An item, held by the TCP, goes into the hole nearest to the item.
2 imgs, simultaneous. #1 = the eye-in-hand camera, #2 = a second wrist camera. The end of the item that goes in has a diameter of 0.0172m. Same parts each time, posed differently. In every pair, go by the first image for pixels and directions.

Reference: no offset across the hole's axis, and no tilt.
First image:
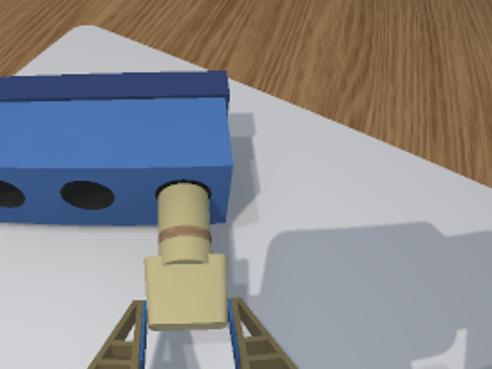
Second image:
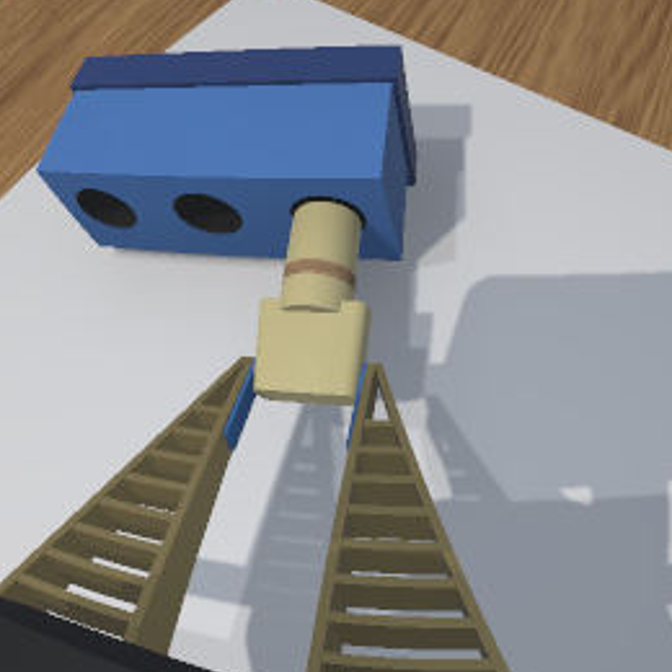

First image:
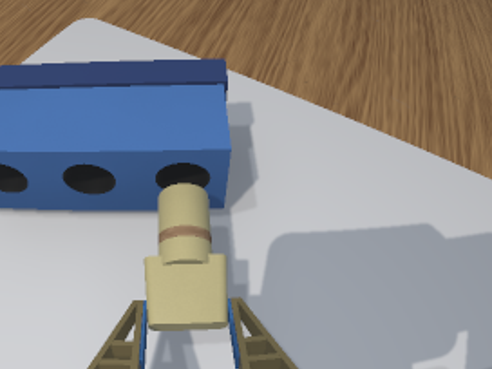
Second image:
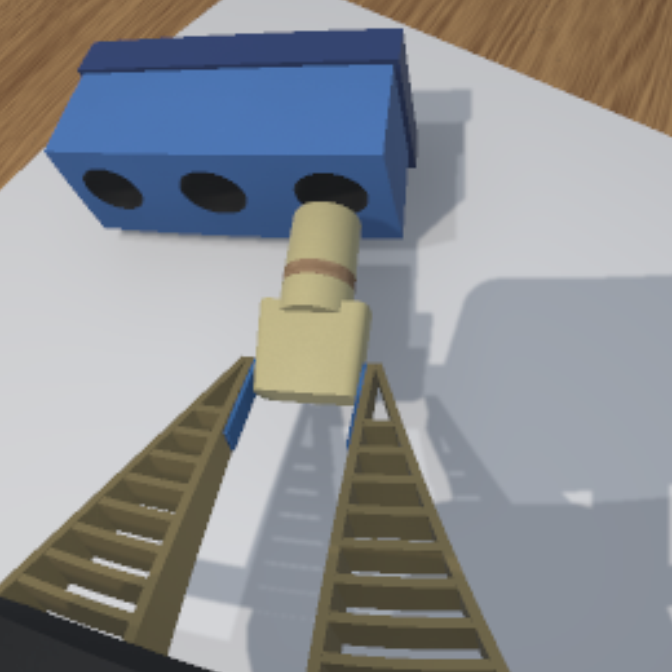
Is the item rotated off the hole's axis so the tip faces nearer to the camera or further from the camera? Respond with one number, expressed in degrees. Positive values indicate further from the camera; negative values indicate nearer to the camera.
0
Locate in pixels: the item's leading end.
(183, 196)
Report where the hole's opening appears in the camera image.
(182, 179)

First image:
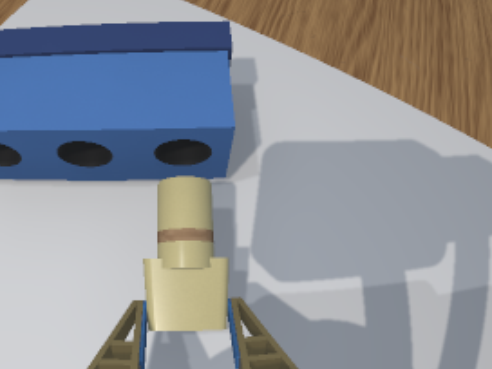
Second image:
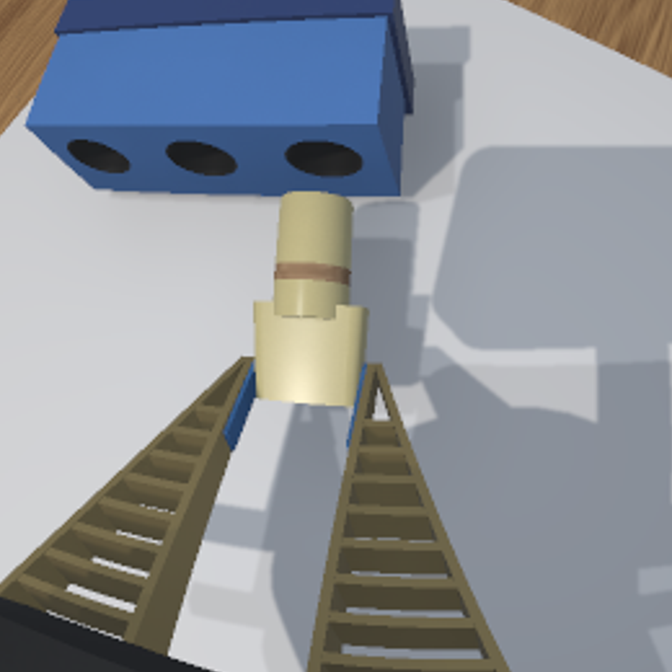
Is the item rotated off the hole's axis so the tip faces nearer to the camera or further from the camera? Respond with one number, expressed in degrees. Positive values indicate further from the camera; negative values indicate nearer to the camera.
-8
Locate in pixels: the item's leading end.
(184, 183)
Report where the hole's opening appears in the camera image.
(183, 153)
